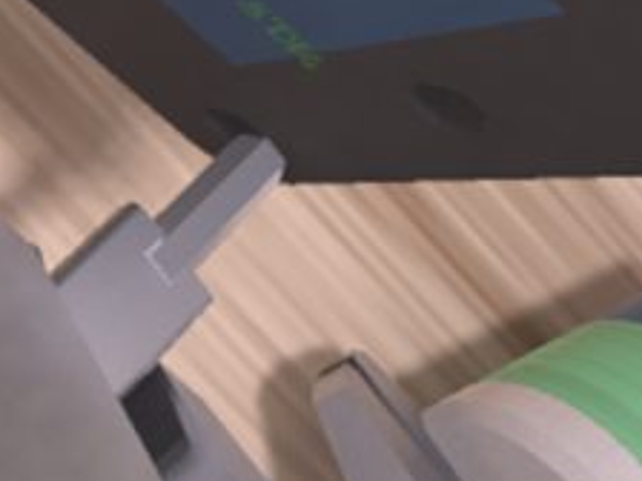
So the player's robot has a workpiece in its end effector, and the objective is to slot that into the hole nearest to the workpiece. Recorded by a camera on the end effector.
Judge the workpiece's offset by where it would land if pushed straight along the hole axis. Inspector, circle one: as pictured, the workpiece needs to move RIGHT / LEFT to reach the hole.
Left
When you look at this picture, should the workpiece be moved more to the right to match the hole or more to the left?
left
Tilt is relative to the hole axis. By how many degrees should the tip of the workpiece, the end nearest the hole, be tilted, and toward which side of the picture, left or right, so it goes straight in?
11.6° to the left
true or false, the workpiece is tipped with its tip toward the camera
false
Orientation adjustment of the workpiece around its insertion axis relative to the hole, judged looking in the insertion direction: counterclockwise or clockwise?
clockwise
